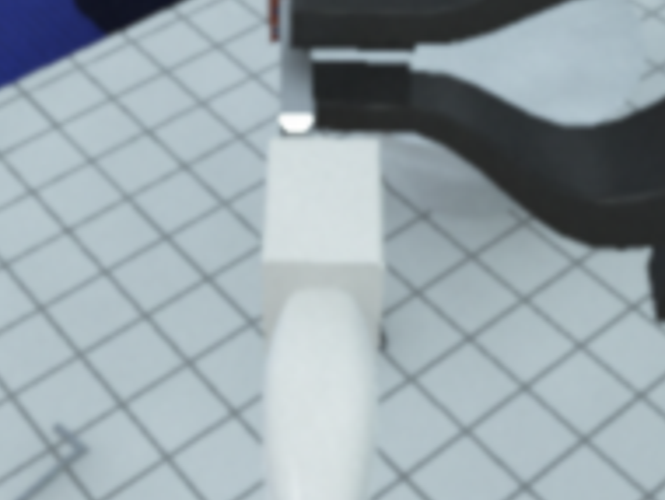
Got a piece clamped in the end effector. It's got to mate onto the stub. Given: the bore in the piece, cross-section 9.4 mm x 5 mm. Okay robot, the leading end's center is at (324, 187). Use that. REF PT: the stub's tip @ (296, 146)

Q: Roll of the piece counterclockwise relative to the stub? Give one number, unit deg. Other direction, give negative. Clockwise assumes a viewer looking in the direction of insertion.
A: 0.0
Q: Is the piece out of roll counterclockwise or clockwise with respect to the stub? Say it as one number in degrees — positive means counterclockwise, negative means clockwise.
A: 0.0
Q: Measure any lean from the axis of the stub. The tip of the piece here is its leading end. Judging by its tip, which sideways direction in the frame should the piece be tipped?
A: Left
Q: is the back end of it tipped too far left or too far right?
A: left
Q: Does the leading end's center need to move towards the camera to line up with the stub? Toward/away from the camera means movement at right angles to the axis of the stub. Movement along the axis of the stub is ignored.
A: no
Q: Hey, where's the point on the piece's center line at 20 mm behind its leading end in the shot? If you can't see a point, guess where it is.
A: (321, 321)
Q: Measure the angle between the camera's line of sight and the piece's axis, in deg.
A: 47.8
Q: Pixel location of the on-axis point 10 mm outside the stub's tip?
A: (296, 203)
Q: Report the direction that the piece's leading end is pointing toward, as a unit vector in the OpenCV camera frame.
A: [0.01, -0.69, 0.73]
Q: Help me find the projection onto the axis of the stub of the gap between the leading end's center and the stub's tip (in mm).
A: 11.7
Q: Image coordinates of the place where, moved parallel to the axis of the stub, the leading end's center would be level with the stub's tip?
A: (322, 119)
